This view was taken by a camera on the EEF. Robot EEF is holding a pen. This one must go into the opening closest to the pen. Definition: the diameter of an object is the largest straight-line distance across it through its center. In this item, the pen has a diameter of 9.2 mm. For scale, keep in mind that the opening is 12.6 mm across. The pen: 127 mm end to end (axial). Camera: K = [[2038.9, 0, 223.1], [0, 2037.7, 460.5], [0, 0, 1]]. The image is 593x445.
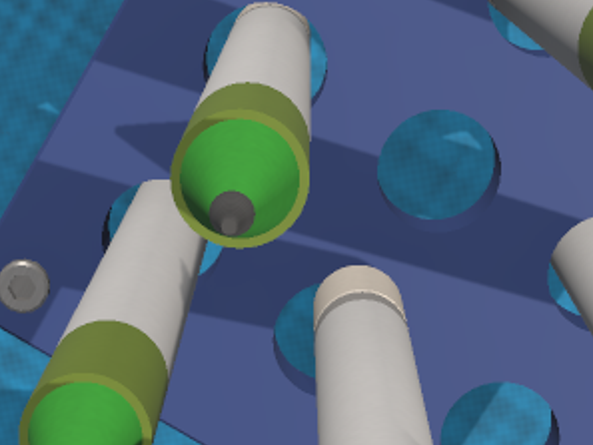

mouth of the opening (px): (332, 340)
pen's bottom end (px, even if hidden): (357, 306)
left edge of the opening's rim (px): (272, 340)
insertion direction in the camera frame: [0.04, -0.29, 0.96]
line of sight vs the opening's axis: 13 degrees
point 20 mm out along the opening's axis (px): (334, 388)
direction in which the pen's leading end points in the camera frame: [0.03, -0.31, 0.95]
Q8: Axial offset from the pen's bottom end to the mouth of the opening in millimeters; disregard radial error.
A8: Hard to tell when looking along the axis: probably 0 to 6 mm. A look from the side would help.
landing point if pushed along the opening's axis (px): (357, 302)
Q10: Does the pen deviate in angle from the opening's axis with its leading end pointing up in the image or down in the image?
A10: up
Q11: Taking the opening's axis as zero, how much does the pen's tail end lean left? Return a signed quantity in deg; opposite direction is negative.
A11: -1
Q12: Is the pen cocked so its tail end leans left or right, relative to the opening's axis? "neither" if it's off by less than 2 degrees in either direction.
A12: neither
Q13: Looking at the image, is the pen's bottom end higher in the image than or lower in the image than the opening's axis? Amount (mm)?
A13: higher, 4 mm
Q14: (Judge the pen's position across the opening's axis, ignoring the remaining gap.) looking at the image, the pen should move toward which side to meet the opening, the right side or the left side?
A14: the left side
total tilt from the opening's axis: 2 degrees
